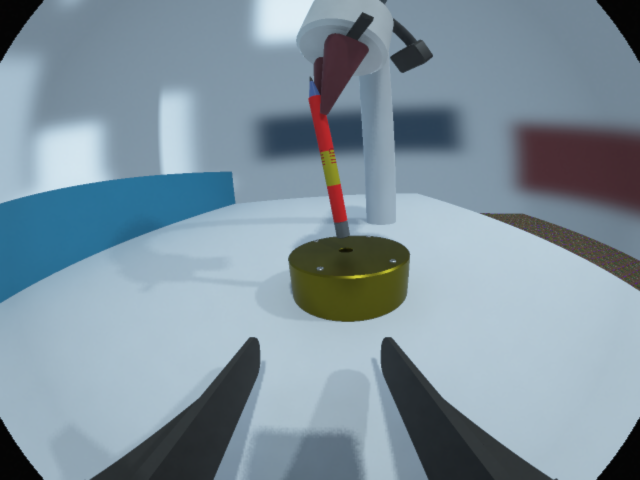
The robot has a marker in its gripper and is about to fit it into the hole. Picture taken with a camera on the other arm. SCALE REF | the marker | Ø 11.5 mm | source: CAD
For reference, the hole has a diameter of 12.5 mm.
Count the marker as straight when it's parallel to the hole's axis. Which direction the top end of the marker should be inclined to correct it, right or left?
It should be inclined to the right.
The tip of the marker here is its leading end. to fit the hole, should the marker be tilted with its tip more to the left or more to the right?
left
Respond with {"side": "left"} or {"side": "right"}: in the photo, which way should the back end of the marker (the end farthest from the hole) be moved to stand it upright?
{"side": "right"}
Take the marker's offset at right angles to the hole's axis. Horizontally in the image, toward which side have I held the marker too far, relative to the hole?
The left.
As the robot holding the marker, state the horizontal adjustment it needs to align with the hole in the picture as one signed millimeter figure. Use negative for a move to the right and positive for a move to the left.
-1.7 mm
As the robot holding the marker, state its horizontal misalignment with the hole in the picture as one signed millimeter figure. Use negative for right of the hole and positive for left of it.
+1.7 mm
